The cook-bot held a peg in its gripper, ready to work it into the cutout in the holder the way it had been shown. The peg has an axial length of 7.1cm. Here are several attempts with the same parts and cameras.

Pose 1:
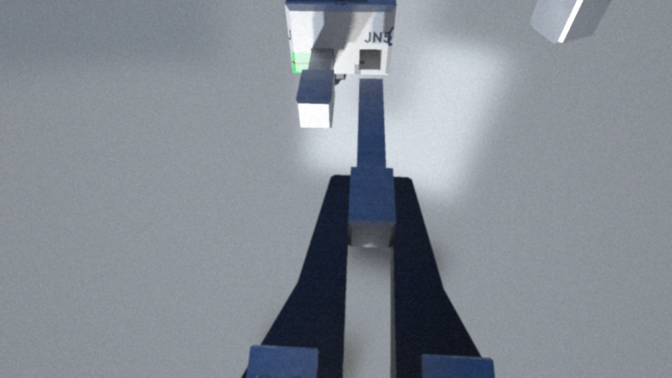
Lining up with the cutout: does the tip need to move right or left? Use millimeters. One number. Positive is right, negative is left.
0.0
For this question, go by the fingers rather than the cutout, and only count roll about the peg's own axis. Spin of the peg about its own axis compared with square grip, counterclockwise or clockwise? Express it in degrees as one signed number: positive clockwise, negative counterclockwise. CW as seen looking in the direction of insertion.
0
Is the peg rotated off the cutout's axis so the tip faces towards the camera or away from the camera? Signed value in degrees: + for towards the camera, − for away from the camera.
0

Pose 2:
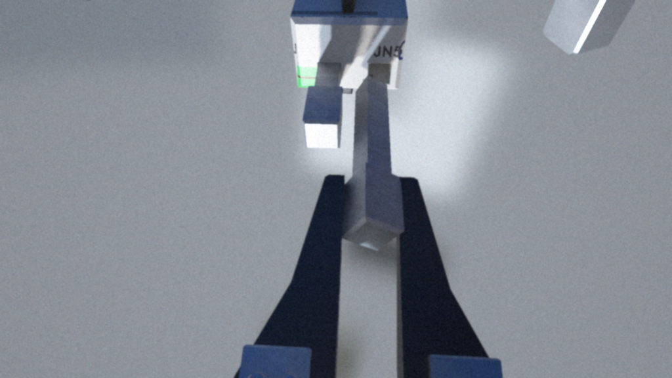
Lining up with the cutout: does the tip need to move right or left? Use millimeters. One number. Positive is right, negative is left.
3.5
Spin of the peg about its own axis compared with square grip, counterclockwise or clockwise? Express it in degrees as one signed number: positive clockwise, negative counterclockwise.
30
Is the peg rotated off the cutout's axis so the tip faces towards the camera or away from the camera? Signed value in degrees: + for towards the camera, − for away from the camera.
0

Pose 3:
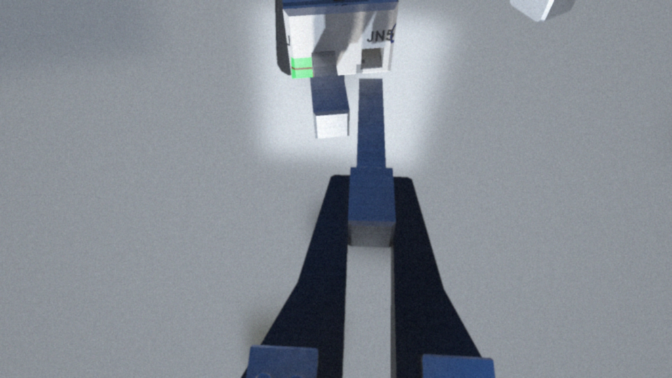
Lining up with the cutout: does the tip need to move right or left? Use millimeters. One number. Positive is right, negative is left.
3.9
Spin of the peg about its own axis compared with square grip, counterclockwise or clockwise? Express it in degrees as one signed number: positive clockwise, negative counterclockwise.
-1
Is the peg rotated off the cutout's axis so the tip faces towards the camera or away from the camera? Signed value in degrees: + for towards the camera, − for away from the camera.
-5

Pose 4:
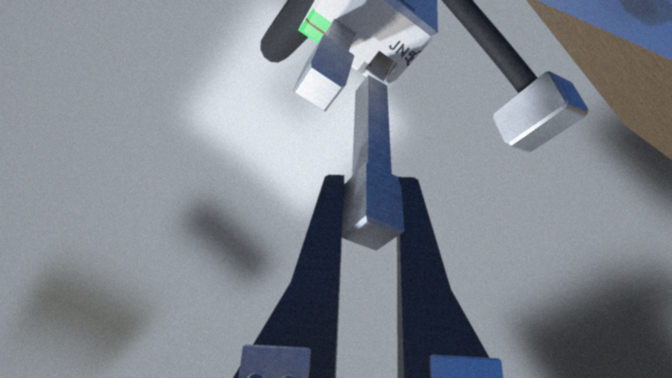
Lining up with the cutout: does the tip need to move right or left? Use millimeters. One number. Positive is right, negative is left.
2.5
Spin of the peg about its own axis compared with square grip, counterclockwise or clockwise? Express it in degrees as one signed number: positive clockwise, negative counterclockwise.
32
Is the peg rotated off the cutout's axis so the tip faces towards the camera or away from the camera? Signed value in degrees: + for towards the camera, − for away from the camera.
3

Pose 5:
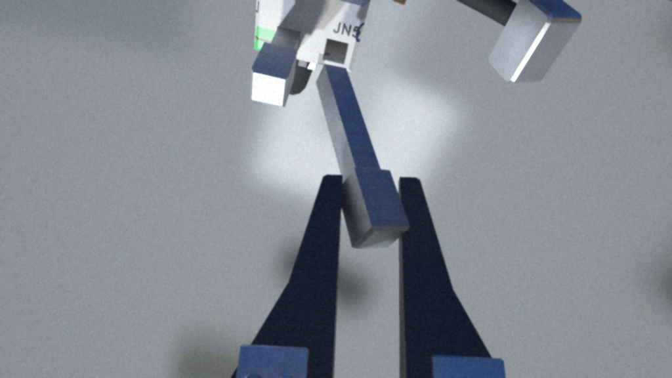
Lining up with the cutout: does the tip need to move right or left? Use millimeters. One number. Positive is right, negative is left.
0.3
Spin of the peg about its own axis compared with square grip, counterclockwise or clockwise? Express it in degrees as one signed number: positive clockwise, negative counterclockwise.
25
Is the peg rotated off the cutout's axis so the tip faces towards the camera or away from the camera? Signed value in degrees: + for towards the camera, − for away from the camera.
9

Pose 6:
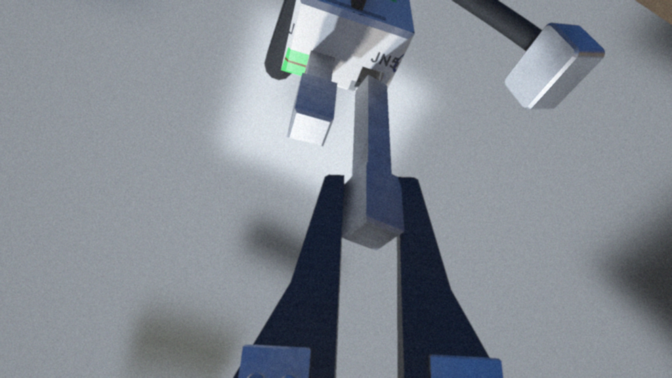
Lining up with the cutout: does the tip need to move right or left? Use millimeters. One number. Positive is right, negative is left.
-0.6
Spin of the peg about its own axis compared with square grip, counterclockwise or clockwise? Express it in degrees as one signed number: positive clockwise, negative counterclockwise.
32
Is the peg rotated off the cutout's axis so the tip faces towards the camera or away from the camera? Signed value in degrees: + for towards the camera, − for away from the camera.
1

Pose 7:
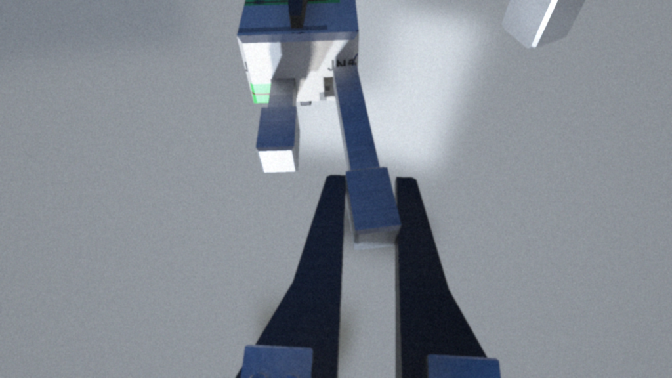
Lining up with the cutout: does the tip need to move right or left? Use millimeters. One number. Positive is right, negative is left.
-3.8
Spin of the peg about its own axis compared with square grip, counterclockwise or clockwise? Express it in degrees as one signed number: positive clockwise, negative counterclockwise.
1
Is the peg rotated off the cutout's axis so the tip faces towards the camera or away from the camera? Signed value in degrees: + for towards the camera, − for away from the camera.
4

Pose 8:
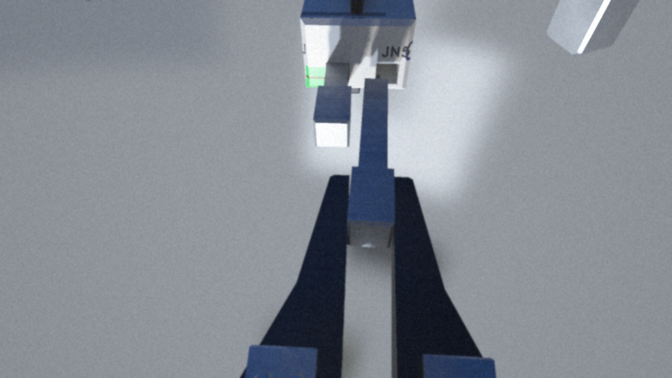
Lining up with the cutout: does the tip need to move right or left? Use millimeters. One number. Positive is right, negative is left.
4.9
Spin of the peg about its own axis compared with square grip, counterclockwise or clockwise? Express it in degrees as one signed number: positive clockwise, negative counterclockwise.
0
